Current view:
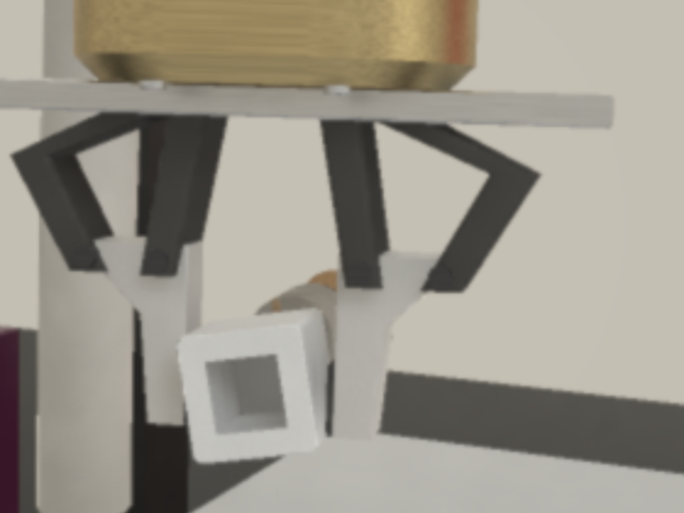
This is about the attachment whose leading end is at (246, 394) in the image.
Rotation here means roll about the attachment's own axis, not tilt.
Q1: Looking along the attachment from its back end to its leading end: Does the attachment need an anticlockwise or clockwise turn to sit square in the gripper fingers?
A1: Anticlockwise
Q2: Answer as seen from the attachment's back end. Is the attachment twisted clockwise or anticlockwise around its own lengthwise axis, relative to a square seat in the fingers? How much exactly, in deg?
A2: Clockwise, 10.3°
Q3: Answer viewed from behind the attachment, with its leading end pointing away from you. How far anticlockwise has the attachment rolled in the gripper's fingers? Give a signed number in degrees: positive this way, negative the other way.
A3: -10.3
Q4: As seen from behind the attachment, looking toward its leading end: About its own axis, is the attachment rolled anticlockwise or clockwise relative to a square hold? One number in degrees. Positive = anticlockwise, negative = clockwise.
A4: -10.3
